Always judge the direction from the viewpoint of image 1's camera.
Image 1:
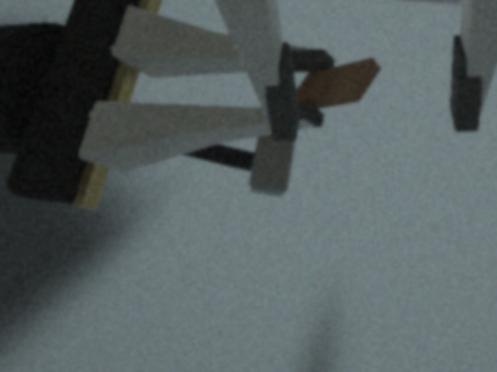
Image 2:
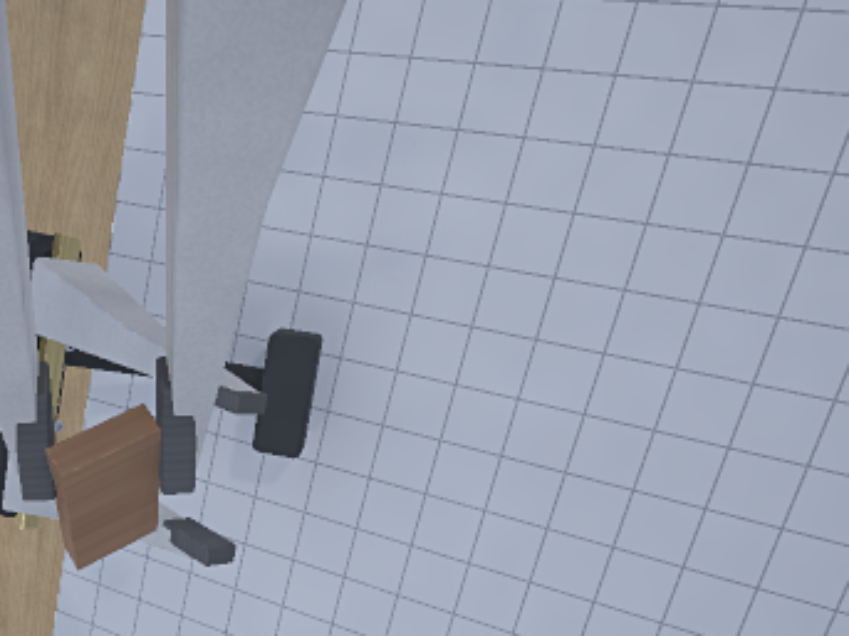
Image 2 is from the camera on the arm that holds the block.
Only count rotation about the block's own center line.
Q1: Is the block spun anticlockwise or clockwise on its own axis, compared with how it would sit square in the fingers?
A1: Clockwise
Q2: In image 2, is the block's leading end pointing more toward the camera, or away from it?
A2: Away
